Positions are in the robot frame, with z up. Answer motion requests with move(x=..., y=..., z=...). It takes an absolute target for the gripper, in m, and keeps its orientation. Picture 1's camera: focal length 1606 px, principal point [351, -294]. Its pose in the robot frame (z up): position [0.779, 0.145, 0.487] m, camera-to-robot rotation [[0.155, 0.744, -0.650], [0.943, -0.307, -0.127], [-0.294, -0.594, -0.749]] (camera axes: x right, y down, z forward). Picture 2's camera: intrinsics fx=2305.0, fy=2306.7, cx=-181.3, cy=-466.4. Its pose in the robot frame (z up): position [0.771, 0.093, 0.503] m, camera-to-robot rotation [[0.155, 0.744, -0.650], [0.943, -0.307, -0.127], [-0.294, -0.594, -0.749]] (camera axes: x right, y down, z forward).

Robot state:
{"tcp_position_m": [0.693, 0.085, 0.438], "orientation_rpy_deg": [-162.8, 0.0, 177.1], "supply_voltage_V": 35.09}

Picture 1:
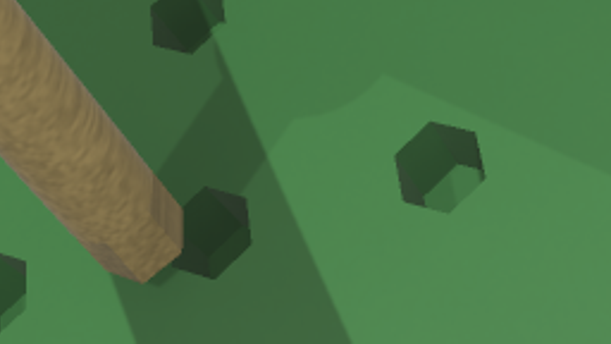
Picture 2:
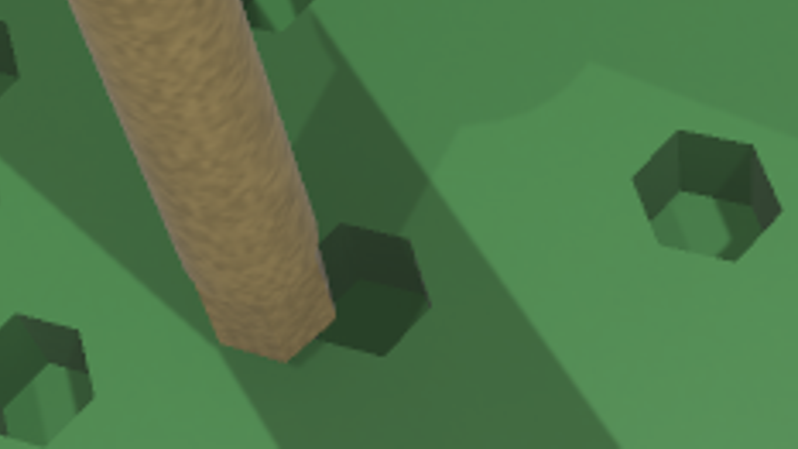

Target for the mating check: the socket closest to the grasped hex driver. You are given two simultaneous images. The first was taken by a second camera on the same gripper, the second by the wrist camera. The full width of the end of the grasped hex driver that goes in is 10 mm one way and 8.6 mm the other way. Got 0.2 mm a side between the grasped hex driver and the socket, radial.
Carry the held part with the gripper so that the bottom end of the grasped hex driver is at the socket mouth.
move(x=0.693, y=0.092, z=0.436)
